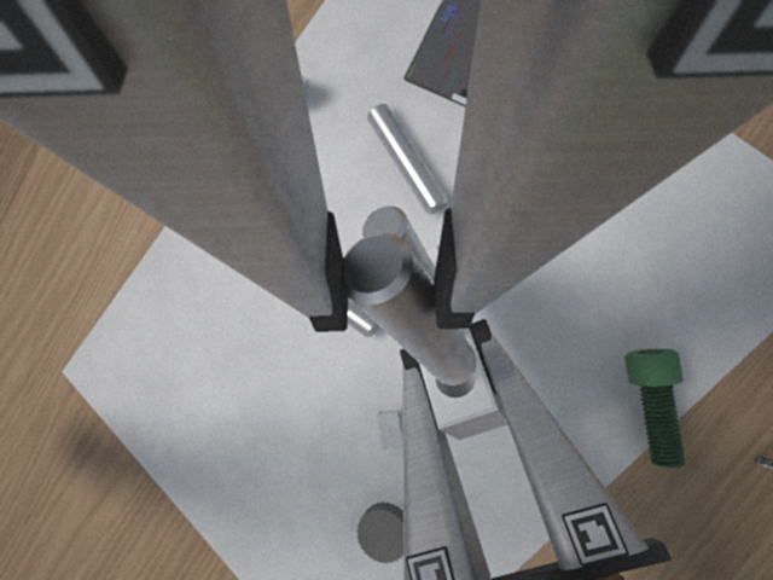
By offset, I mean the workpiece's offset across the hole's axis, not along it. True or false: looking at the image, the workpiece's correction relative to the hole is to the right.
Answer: False
